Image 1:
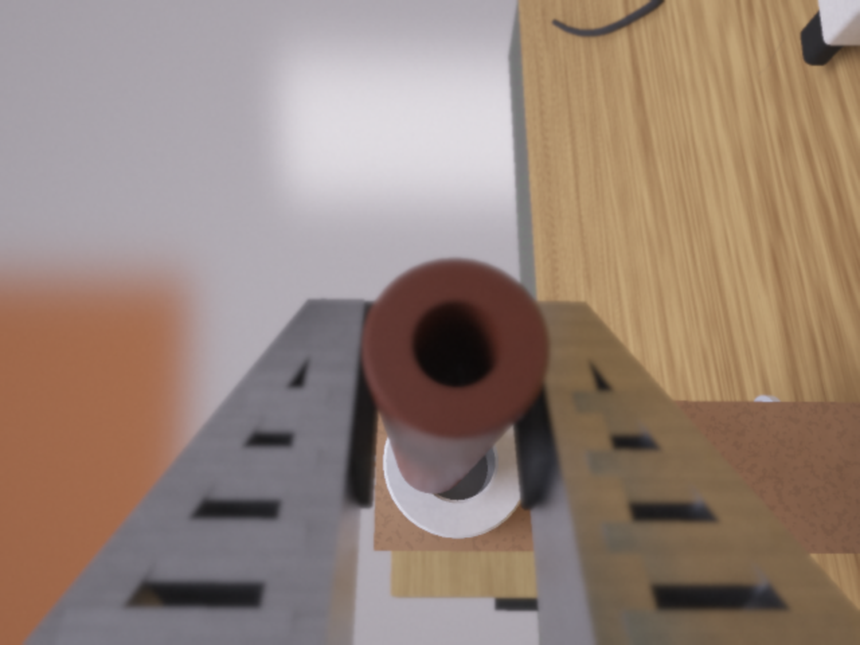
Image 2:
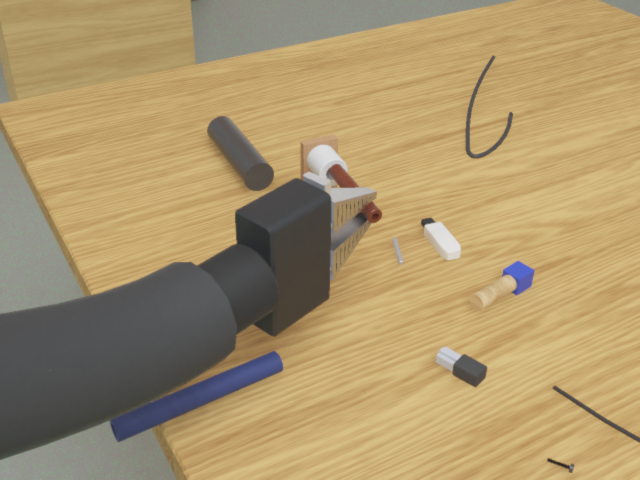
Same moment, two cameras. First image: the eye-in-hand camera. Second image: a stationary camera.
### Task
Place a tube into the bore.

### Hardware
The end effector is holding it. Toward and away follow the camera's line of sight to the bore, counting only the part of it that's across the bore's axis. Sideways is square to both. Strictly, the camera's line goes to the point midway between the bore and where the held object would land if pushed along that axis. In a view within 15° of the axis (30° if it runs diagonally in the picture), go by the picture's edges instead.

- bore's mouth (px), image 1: (457, 460)
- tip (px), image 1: (432, 456)
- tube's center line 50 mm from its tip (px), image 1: (445, 394)
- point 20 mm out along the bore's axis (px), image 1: (466, 445)
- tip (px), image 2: (335, 170)
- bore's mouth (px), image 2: (333, 173)
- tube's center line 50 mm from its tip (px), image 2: (365, 204)
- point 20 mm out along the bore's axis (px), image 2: (344, 186)
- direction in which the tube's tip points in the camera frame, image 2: [-0.39, -0.54, 0.75]
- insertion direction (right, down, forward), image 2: [-0.39, -0.54, 0.75]
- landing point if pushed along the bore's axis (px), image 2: (334, 168)
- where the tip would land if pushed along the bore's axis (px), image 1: (432, 458)
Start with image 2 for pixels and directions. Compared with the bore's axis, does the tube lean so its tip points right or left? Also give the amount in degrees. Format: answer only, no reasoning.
0.0 degrees
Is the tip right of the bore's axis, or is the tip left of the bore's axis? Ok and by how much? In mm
right, 2.5 mm
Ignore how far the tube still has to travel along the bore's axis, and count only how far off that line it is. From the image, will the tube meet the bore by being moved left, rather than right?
Yes
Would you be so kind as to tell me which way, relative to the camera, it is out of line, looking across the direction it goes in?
Toward the camera
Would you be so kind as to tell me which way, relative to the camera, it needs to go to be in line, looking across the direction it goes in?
Away from the camera
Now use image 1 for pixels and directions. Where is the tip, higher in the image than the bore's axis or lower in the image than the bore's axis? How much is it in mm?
higher, 0.4 mm
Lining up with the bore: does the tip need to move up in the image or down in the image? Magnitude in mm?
down, 0.4 mm
